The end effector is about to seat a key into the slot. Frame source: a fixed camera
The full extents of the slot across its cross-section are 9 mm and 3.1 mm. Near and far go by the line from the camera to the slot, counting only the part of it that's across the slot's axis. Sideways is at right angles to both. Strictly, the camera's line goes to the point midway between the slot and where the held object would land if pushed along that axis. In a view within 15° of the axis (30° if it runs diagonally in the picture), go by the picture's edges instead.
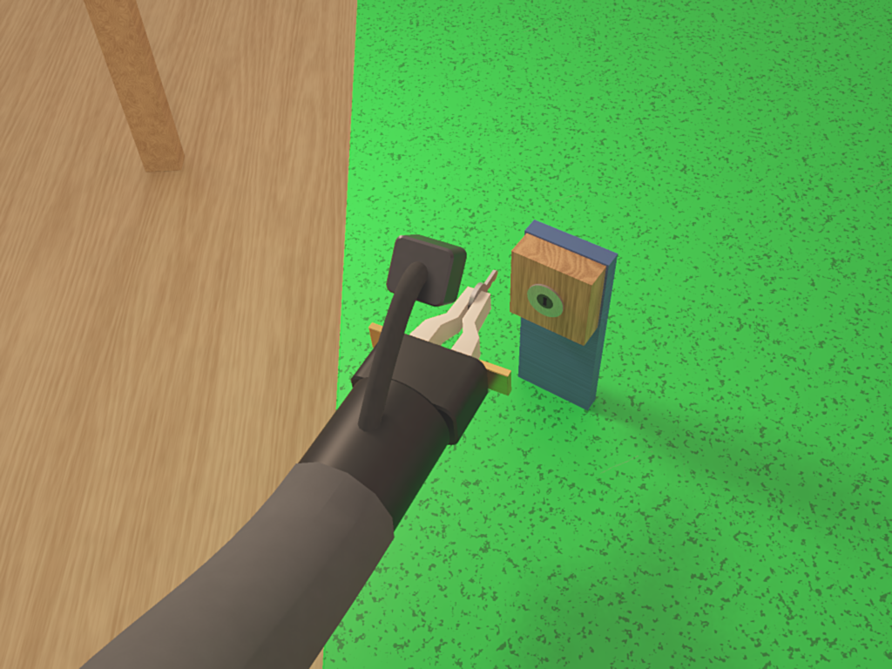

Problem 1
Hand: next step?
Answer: Tilt the key's back end 6° left and 3° farther from the camera, pivoting on its leading end. Twist it 3° clockwise, as seen from its back end. Shift the key 42.4 mm right and 1.3 mm farther from the camera. Then slide it straight in.

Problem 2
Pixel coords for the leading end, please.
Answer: [496, 271]

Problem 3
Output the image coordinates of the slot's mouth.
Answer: [544, 301]

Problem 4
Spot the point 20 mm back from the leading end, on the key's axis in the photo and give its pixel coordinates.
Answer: [484, 289]

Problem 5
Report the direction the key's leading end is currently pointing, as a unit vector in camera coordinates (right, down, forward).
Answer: [0.46, -0.68, 0.57]

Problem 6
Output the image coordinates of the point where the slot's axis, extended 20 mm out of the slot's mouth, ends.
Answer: [531, 318]

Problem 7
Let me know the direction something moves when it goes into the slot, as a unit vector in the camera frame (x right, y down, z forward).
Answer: [0.55, -0.64, 0.53]

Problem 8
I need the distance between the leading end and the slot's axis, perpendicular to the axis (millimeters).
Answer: 42.4 mm

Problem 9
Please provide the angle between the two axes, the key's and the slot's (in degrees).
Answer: 6°
